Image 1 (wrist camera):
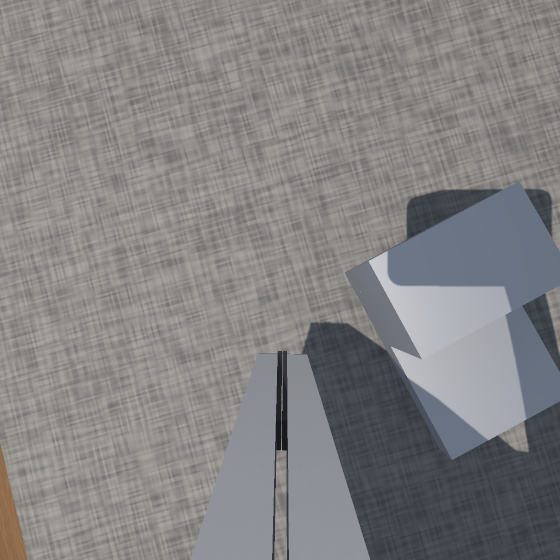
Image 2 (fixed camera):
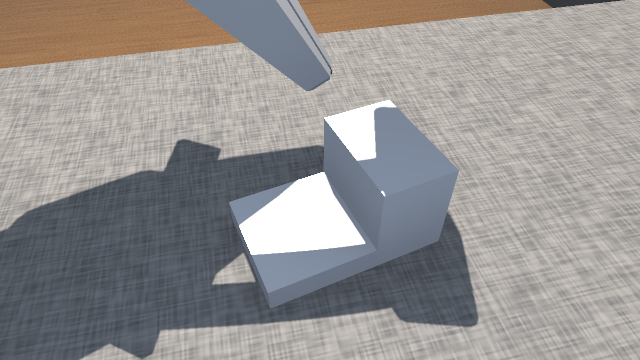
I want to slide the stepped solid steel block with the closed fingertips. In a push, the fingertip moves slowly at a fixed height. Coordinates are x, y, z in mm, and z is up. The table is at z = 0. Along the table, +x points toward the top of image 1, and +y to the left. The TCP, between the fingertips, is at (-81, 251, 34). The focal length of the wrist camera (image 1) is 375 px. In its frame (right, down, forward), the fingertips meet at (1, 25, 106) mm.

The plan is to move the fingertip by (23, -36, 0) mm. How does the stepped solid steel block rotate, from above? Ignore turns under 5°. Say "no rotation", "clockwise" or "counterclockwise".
clockwise
